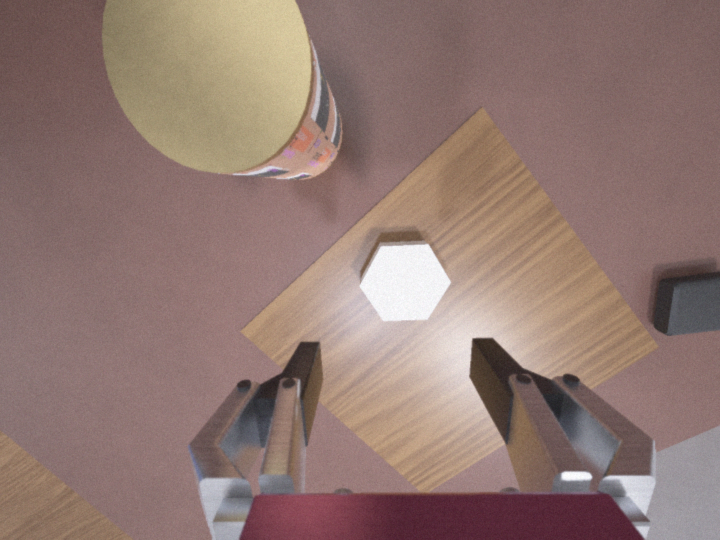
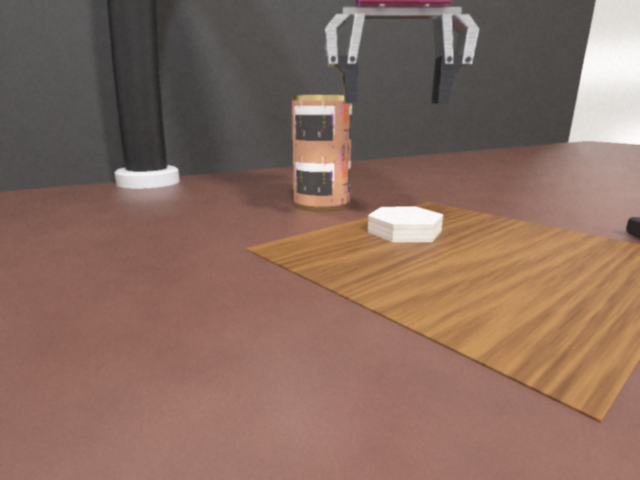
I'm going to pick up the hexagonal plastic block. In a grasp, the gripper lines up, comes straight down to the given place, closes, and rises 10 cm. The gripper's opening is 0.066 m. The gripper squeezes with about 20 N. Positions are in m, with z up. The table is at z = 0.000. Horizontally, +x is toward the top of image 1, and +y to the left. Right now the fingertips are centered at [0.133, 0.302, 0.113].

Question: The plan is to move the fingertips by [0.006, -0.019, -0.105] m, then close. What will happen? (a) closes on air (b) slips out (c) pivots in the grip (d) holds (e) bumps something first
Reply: e

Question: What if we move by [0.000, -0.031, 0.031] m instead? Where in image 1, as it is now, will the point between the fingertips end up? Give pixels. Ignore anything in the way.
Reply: [494, 413]

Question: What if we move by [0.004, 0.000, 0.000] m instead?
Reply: [395, 352]

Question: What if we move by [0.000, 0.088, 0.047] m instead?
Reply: [115, 444]

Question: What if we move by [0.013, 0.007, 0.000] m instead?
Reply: [379, 334]
